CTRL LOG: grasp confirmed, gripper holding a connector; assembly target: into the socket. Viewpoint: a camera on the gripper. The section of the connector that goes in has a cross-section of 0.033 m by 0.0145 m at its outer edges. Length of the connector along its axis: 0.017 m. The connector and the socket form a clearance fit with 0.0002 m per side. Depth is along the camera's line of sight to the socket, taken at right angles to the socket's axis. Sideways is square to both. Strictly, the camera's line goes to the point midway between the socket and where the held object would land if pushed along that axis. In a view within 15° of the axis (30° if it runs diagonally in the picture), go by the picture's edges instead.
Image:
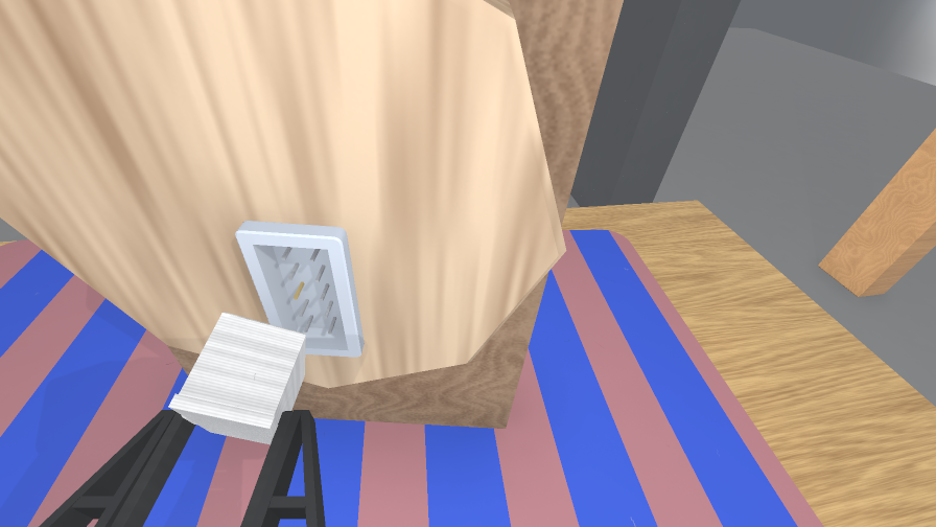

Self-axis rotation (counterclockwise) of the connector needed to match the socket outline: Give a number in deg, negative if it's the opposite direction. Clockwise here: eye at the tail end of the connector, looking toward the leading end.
18

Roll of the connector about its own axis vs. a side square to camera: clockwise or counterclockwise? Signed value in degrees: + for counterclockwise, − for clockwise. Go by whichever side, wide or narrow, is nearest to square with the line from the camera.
9

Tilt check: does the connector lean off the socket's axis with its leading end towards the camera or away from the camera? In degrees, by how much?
Towards, 18°

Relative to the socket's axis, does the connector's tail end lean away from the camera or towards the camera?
Away

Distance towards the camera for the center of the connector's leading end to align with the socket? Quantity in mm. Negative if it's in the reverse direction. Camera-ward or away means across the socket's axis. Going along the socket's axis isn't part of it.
5

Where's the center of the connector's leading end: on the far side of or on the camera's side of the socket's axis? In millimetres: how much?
Far side, 5 mm

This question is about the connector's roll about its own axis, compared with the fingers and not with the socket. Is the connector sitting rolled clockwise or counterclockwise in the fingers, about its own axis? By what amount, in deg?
Clockwise, 20°

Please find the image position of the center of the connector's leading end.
x=271, y=348

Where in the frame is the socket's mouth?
x=306, y=304

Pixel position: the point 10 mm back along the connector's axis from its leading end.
x=250, y=395

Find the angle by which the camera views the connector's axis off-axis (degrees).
76°

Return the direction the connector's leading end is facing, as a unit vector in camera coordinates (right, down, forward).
[0.16, -0.83, 0.53]

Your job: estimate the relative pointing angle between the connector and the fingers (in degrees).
18°

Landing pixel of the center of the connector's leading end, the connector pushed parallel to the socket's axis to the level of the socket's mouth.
x=288, y=311
